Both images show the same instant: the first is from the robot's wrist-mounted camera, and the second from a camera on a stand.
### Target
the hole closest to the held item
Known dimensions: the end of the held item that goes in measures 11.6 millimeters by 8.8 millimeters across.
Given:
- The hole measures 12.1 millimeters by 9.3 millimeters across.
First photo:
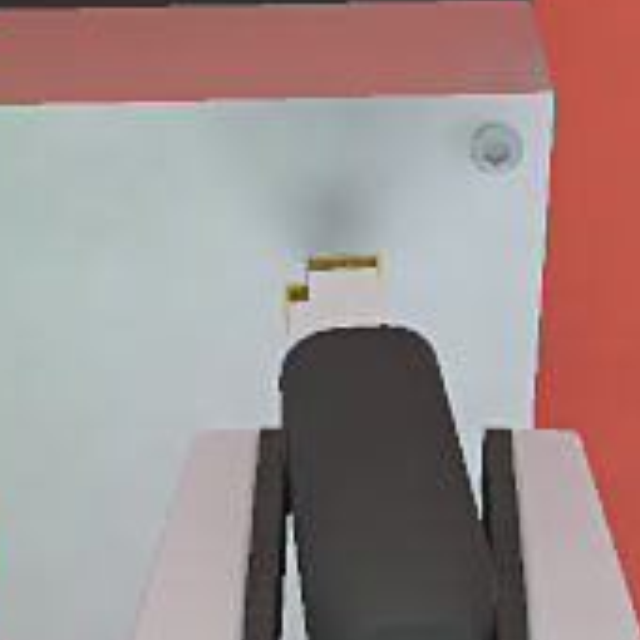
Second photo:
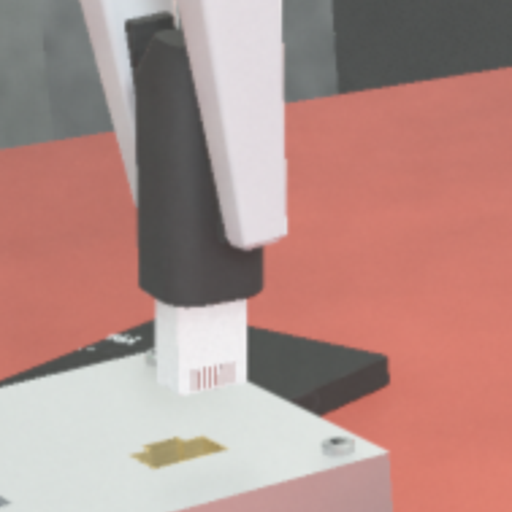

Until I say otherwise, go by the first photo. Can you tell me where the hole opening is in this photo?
(343, 307)
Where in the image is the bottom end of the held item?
(343, 319)
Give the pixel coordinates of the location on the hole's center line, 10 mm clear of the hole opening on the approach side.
(346, 362)
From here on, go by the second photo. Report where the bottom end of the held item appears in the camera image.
(201, 383)
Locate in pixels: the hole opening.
(179, 452)
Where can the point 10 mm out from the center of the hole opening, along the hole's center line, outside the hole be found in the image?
(173, 390)
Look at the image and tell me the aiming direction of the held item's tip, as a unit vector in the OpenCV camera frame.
[-0.07, 0.90, 0.43]
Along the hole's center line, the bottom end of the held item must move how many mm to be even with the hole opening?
9.8 mm
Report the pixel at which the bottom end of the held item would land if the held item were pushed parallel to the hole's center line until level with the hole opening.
(207, 444)
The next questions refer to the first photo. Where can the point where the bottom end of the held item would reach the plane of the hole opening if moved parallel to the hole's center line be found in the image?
(340, 266)
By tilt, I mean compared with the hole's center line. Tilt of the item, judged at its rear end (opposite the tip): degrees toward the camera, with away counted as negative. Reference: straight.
3°
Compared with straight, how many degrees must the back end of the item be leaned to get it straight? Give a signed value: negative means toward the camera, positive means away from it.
+3°
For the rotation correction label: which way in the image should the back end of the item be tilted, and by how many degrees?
Left, 4°
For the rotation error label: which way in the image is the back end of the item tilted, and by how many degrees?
Right, 4°
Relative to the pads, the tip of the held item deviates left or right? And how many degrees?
Left, 7 degrees
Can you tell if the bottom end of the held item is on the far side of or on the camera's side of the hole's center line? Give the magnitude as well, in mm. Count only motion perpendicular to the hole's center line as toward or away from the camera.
Camera's side, 5.0 mm
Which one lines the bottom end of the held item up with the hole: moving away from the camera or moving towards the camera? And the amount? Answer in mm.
Away, 5.0 mm
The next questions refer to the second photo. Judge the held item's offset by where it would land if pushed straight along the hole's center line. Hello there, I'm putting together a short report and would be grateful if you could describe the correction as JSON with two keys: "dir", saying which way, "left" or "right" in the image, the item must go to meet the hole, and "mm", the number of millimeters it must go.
{"dir": "left", "mm": 4.3}
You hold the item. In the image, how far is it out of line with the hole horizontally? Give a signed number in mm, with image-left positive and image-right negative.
-4.3 mm
